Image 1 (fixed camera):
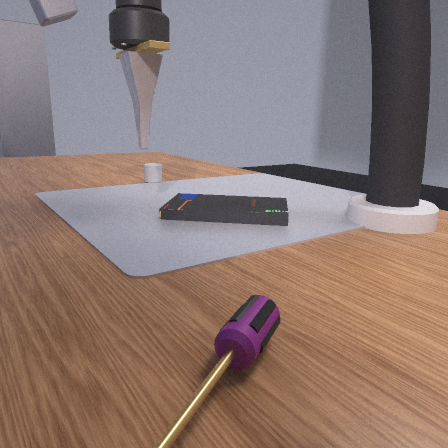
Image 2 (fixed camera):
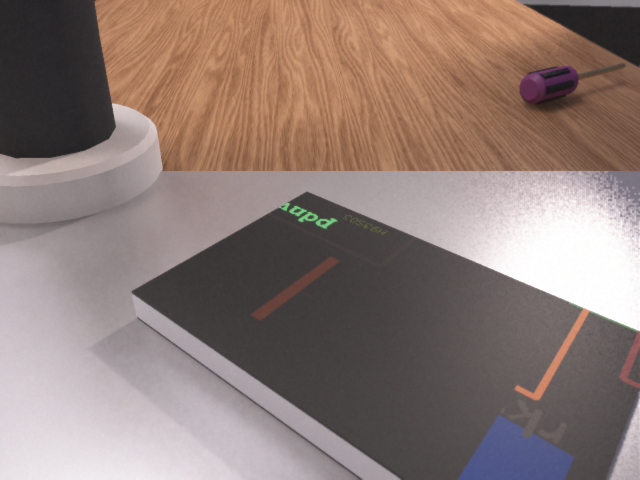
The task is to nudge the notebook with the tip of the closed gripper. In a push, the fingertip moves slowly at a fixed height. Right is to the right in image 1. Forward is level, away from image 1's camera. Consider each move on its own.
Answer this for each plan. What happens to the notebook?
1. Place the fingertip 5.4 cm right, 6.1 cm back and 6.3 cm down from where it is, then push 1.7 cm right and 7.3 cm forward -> It slides, and turns clockwise by about 30° (seen from above).
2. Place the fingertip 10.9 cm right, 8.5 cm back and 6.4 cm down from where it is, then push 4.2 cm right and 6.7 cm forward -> It slides, and turns counterclockwise by about 25° (seen from above).
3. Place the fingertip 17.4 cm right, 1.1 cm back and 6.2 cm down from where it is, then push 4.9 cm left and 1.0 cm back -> It slides, and turns clockwise by about 10° (seen from above).
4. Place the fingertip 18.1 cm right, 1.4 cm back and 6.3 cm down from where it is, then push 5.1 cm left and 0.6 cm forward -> It slides along with almost no turn.
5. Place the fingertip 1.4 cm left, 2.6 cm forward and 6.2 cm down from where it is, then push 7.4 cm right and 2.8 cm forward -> It slides, and turns clockwise by about 20° (seen from above).
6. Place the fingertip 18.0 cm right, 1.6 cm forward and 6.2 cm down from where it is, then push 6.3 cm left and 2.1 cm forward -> It slides, and turns counterclockwise by about 25° (seen from above).
